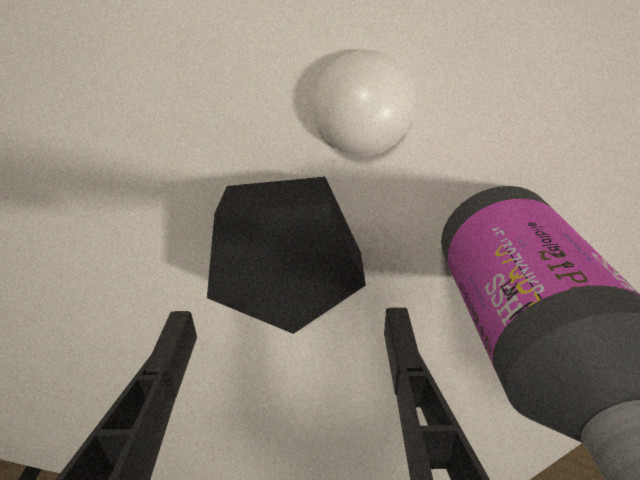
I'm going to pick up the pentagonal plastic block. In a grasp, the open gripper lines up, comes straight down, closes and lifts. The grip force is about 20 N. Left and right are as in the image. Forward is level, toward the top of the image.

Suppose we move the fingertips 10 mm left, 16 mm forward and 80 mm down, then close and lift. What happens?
It's held firmly, and lifts cleanly.

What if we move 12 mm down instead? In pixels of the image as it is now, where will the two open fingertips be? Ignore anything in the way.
[202, 303] and [380, 300]

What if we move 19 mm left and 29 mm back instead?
[157, 378] and [329, 375]

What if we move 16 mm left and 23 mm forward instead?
[136, 272] and [343, 268]

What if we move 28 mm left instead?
[116, 324] and [306, 321]

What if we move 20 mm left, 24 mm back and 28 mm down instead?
[174, 319] and [327, 317]

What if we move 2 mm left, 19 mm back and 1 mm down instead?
[199, 358] and [376, 356]
